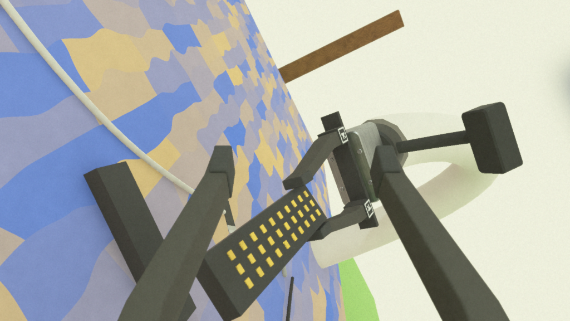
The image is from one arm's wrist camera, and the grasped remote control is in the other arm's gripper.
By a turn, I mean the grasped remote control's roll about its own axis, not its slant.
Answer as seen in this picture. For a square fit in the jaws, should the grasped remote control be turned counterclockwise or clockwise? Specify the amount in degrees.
15 deg clockwise
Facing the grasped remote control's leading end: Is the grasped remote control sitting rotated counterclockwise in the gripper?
Yes
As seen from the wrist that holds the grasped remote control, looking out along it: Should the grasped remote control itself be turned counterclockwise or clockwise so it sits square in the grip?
Counterclockwise
